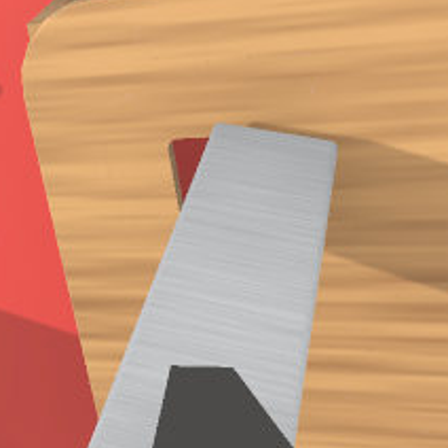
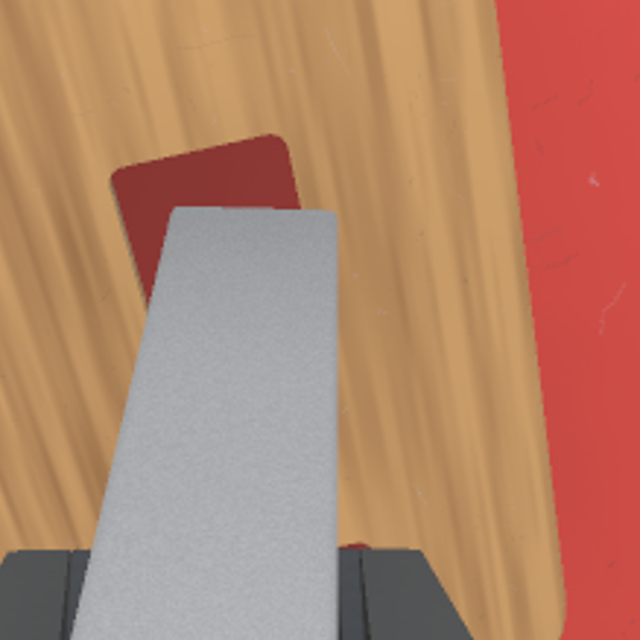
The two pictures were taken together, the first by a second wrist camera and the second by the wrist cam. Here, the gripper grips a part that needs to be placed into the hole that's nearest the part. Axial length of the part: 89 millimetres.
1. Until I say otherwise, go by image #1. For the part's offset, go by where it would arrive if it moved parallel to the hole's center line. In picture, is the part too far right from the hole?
Yes

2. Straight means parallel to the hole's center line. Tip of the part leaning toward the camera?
Yes

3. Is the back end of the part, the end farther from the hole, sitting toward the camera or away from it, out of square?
Away from it

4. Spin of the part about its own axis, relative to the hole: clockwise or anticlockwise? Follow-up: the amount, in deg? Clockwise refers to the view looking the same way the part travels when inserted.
13 deg clockwise

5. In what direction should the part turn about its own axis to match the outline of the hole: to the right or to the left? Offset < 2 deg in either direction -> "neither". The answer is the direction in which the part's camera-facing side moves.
Left

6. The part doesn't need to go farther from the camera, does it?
Yes, it does.

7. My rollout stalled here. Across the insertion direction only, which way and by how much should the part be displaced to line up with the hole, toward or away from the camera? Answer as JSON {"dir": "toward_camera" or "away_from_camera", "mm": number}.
{"dir": "away_from_camera", "mm": 4}
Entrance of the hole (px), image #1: [237, 193]
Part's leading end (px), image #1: [269, 183]
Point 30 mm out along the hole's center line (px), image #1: [198, 322]
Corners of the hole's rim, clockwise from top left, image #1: [166, 139], [294, 133], [309, 248], [185, 248]
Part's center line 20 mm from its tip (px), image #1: [245, 274]
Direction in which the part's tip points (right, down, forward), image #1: [0.30, -0.43, 0.85]
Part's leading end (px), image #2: [253, 286]
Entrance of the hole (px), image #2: [215, 236]
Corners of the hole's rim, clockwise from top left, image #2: [104, 171], [284, 130], [319, 297], [151, 333]
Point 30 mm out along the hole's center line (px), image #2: [216, 375]
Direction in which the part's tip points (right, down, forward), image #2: [0.04, -0.60, 0.80]
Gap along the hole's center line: 3 mm
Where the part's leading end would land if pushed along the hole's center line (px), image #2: [252, 276]
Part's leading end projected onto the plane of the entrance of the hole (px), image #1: [271, 175]

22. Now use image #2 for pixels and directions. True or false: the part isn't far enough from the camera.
False

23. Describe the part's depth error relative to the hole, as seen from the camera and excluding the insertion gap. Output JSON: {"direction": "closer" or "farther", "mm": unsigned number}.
{"direction": "farther", "mm": 4}
